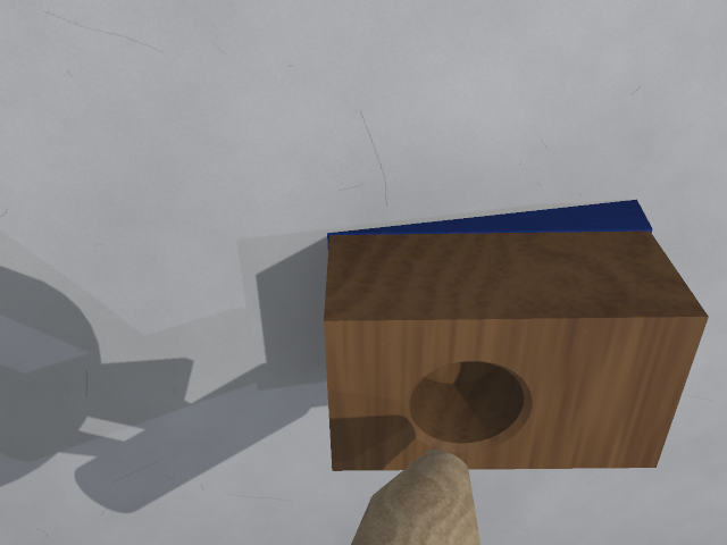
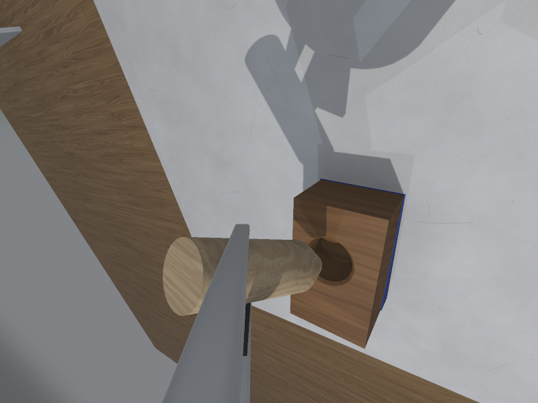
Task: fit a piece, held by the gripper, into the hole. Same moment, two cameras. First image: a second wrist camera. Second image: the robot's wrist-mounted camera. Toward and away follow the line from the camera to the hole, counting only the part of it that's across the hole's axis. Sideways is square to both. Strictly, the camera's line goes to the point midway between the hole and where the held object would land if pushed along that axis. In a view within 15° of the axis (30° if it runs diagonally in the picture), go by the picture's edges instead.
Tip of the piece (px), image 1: (446, 463)
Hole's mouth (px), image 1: (467, 409)
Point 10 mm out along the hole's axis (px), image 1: (471, 434)
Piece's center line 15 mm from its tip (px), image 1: (427, 512)
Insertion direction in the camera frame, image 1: [0.00, -0.56, 0.83]
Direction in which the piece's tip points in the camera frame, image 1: [0.40, -0.69, 0.61]
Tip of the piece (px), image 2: (313, 264)
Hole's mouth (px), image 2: (326, 261)
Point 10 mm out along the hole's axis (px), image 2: (320, 268)
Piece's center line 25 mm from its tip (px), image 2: (288, 266)
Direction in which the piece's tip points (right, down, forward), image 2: [0.69, 0.11, 0.72]
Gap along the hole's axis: 18.7 mm
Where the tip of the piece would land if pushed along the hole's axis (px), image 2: (325, 250)
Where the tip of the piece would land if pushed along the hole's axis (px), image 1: (439, 413)

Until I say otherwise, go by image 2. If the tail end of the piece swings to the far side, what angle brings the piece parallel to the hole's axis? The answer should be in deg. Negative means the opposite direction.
16

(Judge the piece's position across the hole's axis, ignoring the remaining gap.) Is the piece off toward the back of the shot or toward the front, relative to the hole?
Toward the front

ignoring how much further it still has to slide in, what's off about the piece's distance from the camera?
it's too close

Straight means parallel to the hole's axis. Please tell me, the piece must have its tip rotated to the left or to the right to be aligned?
To the left.

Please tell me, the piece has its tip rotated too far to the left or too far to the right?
Too far to the right.

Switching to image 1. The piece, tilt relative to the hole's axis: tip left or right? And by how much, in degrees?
26° right

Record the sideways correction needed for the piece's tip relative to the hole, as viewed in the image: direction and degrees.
Left, 26°
